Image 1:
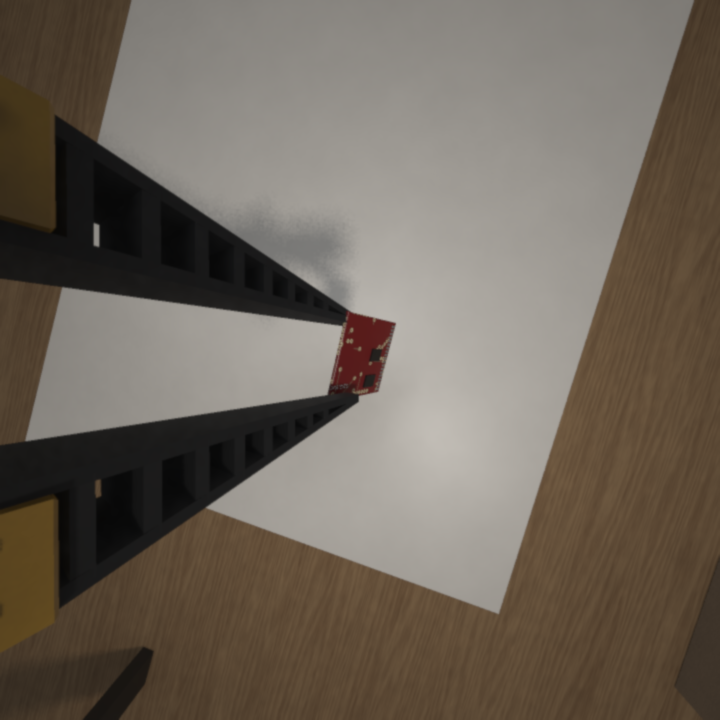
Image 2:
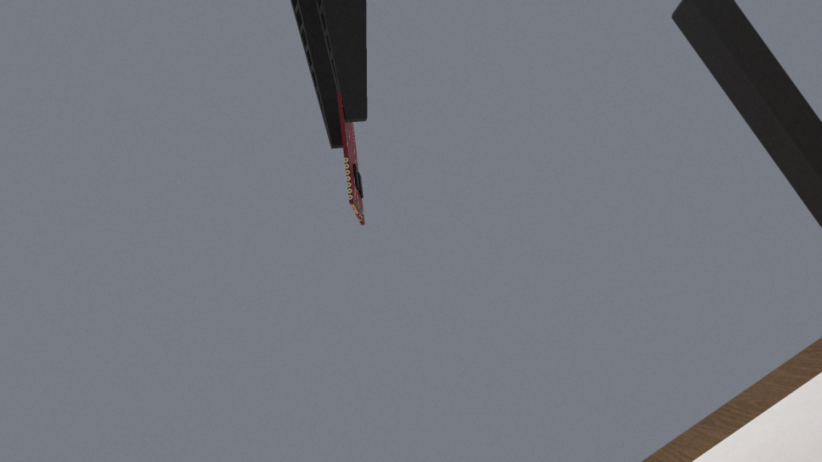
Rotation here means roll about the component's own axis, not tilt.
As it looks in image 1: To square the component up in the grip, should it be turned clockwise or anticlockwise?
Anticlockwise

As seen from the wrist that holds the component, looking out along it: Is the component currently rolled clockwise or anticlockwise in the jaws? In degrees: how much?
Clockwise, 16°

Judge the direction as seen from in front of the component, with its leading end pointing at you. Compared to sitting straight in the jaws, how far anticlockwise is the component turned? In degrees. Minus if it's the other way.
16

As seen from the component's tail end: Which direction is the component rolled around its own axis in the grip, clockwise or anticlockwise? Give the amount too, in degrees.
Clockwise, 16°
